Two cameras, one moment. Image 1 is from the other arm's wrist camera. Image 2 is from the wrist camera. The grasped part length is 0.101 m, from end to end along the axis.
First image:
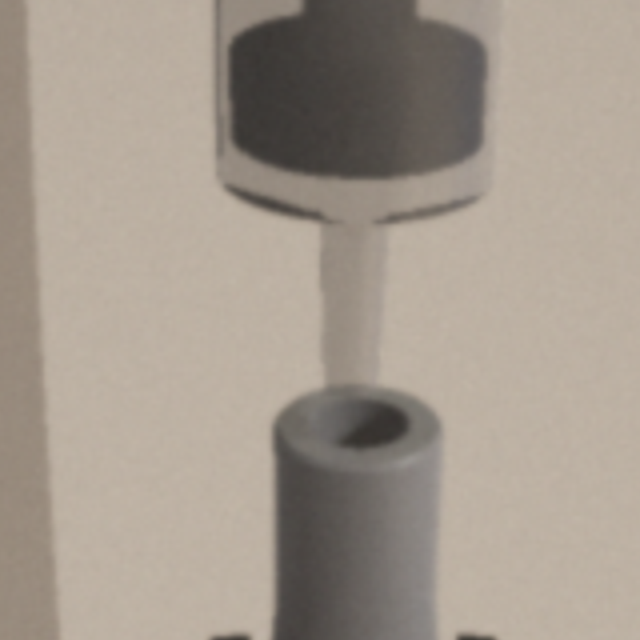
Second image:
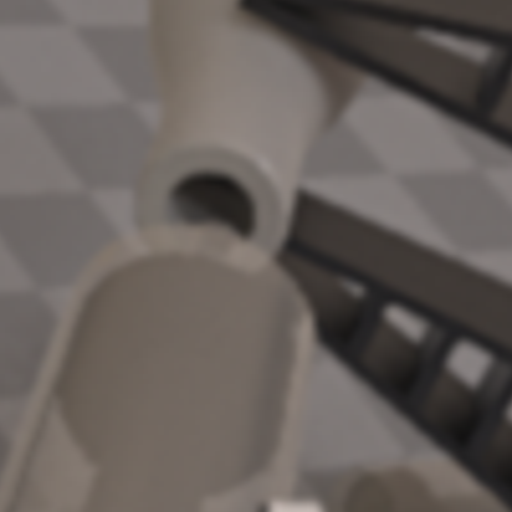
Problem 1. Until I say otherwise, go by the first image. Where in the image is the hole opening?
x=358, y=422
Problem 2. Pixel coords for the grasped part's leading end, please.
x=351, y=385
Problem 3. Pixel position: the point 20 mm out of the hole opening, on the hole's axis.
x=362, y=168
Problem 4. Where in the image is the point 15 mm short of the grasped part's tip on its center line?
x=355, y=192
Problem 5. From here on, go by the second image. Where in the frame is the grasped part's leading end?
x=215, y=246
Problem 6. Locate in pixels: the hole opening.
x=210, y=213
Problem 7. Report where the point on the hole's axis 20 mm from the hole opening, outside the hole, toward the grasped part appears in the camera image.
x=179, y=327
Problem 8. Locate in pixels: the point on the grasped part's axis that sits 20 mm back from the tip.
x=183, y=362
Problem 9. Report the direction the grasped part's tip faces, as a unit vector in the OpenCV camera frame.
[0.09, -0.58, 0.81]
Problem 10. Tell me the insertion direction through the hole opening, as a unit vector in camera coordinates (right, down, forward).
[0.09, -0.59, 0.80]
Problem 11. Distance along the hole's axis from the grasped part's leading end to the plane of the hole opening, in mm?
4 mm
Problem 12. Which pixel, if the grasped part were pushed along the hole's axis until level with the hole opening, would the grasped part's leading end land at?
x=220, y=226
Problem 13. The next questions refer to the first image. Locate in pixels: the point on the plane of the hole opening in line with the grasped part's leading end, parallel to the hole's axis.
x=350, y=430
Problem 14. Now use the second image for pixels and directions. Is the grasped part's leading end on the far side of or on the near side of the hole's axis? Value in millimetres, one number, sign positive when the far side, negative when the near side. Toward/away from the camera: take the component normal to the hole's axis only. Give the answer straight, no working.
1
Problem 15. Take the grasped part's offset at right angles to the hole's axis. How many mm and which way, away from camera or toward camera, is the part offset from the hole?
1 mm away from the camera.
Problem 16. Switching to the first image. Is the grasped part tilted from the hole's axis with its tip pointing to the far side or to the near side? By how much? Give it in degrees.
0 degrees
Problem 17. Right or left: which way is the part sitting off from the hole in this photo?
left
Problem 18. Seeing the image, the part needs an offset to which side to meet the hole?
The right
